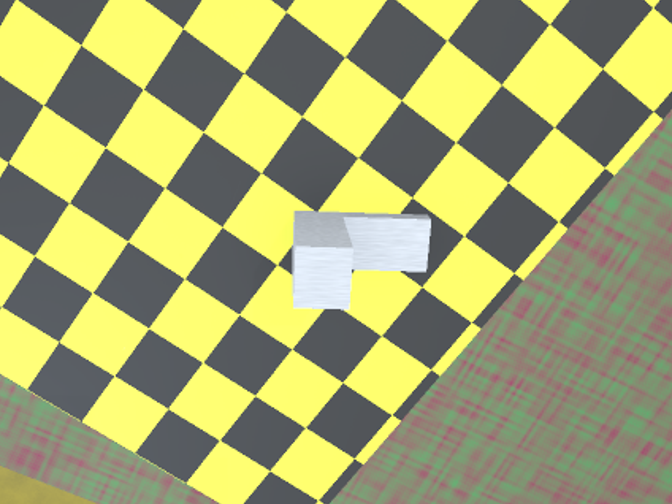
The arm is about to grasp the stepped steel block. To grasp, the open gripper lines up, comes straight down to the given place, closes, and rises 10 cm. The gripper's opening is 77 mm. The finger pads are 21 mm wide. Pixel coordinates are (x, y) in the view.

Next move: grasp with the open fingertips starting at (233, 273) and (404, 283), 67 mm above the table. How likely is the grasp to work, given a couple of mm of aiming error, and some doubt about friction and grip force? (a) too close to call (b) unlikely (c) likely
a
